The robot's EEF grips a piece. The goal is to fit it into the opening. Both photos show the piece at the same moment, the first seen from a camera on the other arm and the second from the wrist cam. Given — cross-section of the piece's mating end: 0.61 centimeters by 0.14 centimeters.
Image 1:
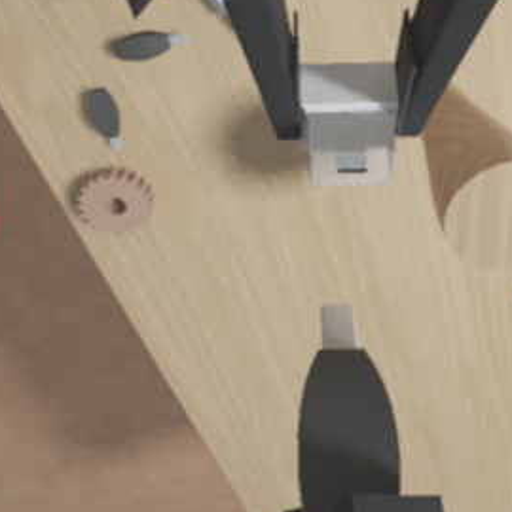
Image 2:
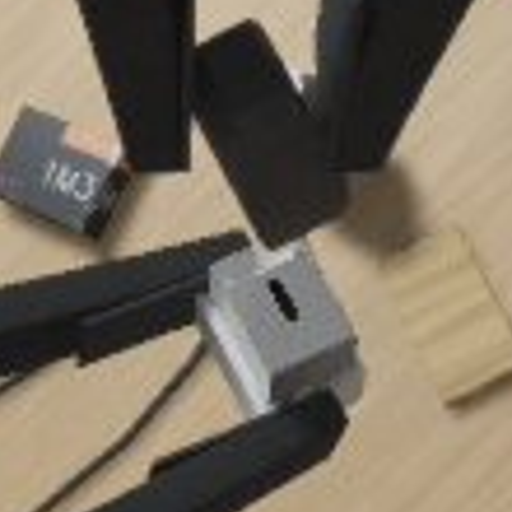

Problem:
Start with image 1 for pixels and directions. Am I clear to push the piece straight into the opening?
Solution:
Not yet. Tilt the piece's rear end 10° away from the camera, pivoting on its tip. Shift the piece 4.4 mm right and 2.1 mm away from the camera. Then guide it straight in.

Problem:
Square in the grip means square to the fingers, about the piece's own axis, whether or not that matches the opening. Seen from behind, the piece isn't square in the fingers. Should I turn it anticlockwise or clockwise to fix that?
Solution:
clockwise

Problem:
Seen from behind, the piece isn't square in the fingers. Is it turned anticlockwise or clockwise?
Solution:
anticlockwise
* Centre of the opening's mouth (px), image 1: (351, 171)
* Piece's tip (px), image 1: (337, 306)
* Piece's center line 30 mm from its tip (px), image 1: (348, 484)
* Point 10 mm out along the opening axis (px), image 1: (355, 212)
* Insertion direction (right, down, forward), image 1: [-0.04, -0.82, 0.57]
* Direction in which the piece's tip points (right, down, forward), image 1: [-0.04, -0.71, 0.70]
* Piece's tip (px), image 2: (297, 236)
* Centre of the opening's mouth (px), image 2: (283, 299)
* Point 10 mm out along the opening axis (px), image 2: (286, 268)
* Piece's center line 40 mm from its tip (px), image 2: (243, 79)
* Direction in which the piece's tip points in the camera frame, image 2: [0.21, 0.34, 0.92]
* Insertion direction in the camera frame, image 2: [0.05, 0.42, 0.91]
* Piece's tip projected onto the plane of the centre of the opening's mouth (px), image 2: (287, 335)
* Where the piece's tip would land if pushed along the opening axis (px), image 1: (330, 166)

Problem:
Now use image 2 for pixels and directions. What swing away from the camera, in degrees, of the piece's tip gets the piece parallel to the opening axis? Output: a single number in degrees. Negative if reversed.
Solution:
-5

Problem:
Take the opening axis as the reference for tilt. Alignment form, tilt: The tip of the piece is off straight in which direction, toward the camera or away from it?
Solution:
The tip is off straight by 5° away from the camera.

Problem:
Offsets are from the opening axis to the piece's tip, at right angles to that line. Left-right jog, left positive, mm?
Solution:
0.9 mm

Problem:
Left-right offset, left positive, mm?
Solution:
-0.9 mm

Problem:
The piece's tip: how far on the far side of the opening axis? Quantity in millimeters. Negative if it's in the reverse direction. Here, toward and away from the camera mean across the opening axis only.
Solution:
-4.8
